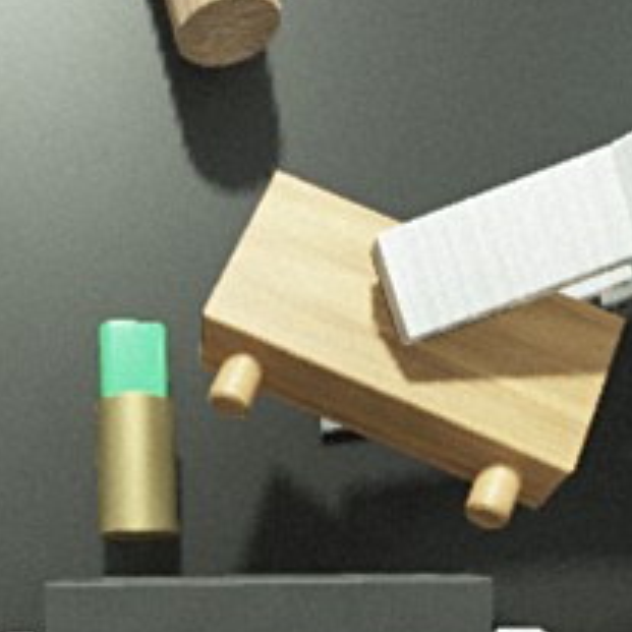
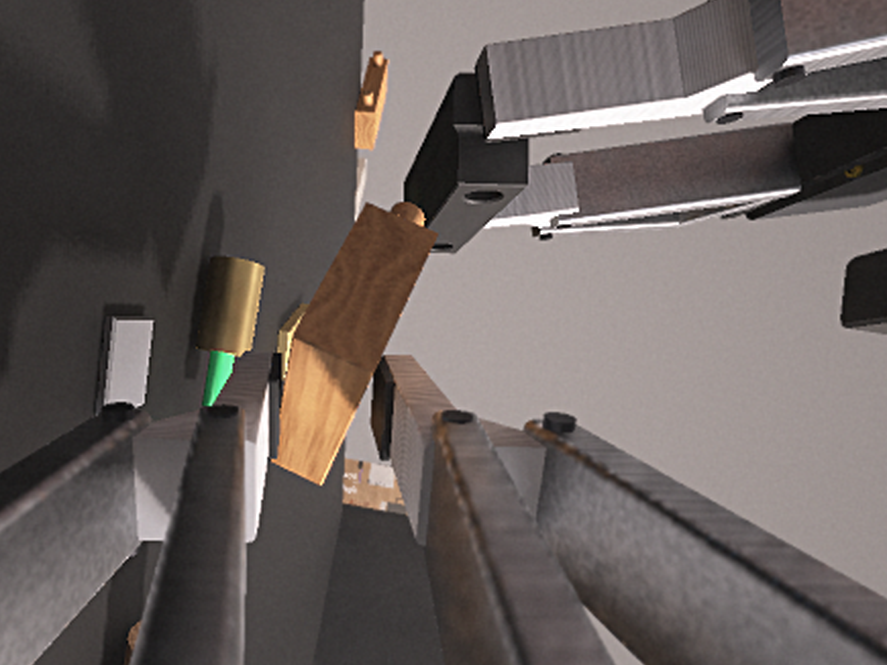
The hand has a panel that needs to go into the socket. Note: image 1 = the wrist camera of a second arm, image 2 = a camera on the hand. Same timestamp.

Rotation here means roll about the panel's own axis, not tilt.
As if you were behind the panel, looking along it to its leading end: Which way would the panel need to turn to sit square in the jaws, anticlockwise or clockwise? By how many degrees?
anticlockwise, 6°

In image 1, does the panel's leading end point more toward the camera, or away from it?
toward

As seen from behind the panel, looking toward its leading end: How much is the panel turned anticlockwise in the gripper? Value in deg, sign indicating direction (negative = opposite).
-6

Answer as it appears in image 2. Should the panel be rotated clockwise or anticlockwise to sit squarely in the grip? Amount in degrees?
anticlockwise, 6°
